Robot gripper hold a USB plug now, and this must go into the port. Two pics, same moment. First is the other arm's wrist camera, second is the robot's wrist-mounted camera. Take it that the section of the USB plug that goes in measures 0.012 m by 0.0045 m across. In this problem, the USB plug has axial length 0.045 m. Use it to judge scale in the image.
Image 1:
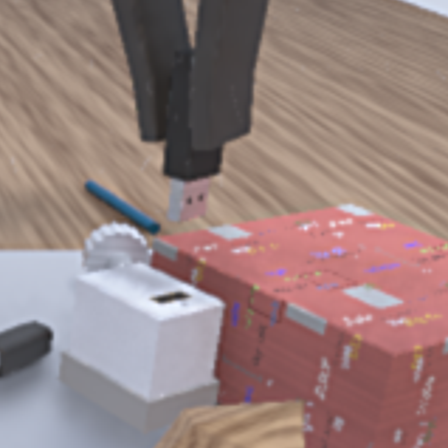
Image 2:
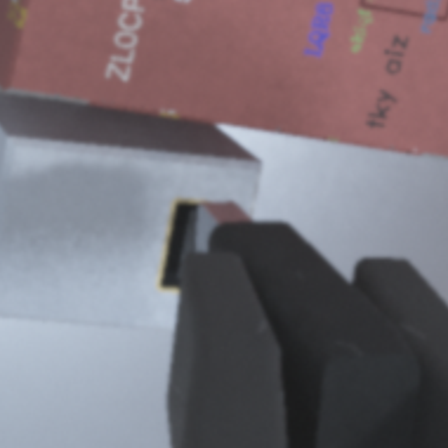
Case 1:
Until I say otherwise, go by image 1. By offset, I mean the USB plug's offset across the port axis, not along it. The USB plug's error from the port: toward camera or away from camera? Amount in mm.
Away from camera, 9 mm.
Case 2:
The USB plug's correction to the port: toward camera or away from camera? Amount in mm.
Toward camera, 9 mm.
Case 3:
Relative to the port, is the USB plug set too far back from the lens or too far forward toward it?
Too far back from the lens, 9 mm.
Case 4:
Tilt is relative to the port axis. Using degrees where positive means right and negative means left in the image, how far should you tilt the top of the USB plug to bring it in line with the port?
2°
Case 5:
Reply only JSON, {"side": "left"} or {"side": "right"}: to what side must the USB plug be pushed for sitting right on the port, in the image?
{"side": "left"}
